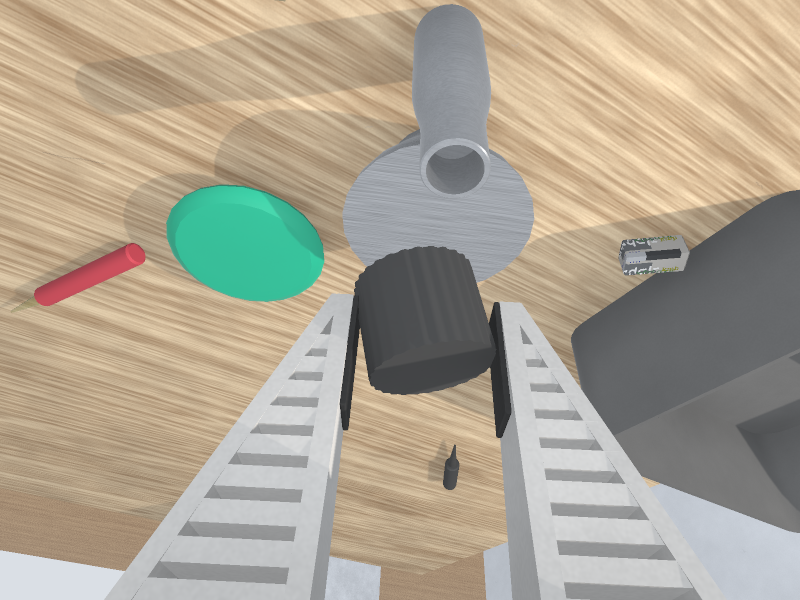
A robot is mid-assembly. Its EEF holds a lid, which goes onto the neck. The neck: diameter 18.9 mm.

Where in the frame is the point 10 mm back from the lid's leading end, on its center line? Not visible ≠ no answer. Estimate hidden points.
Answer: [423, 325]

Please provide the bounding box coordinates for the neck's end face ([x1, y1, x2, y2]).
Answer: [419, 139, 491, 199]

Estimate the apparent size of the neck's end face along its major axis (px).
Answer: 72

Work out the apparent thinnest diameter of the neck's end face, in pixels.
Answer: 60

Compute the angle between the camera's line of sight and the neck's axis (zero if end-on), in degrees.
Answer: 35

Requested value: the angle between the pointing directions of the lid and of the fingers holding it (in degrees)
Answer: 17

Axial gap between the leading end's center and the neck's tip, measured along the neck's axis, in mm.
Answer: 45.8 mm

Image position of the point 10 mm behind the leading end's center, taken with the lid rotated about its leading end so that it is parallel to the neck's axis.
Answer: [412, 320]

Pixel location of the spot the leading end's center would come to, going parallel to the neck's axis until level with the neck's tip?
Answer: [417, 152]

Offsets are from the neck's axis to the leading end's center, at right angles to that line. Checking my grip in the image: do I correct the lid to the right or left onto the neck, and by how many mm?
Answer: Right, 9.8 mm

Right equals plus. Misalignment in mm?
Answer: -9.8 mm

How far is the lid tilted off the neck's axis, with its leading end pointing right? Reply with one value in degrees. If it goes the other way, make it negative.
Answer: -12

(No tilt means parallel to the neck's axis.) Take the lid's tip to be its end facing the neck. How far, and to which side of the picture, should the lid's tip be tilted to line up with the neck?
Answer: 12° to the right

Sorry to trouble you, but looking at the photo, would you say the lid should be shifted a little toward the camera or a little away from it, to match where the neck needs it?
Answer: away

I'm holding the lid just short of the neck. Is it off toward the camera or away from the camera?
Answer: It's off toward the camera.

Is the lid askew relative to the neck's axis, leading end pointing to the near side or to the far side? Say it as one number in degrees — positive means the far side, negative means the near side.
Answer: -12

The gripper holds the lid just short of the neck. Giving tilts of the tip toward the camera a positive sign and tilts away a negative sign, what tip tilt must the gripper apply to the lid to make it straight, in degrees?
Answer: -12°
